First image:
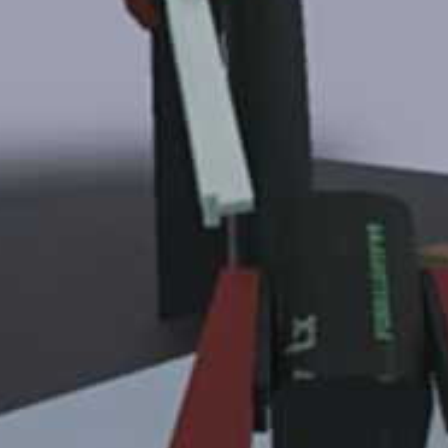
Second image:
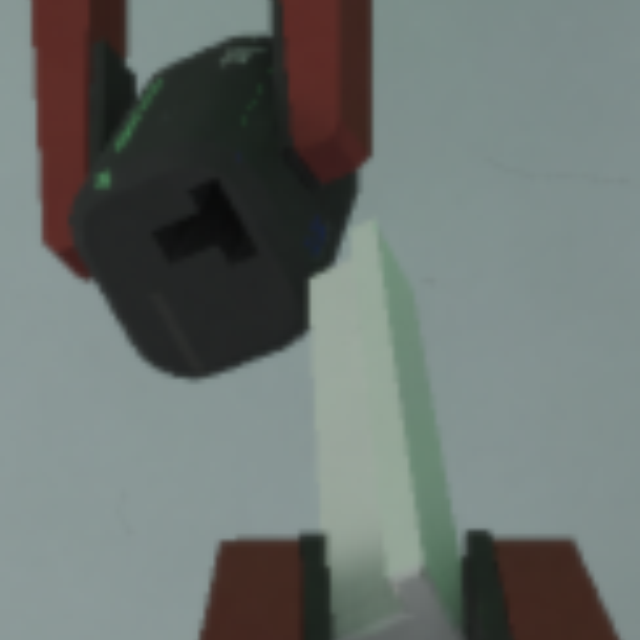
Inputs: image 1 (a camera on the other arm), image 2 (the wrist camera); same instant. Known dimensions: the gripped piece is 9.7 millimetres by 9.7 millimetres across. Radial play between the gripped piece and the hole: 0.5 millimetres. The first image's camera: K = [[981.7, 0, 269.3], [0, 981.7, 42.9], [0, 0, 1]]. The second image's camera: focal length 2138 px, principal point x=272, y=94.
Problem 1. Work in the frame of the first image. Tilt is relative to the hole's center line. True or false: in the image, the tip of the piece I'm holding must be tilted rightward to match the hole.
False
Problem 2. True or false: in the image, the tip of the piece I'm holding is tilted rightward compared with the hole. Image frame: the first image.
True
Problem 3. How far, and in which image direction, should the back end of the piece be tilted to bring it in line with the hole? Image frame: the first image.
12° to the right
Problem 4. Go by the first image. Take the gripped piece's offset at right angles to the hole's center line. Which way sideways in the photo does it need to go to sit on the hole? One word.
right
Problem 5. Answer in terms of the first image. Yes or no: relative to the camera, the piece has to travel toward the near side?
Yes
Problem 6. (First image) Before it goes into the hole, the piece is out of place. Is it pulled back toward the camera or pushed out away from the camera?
Pushed out
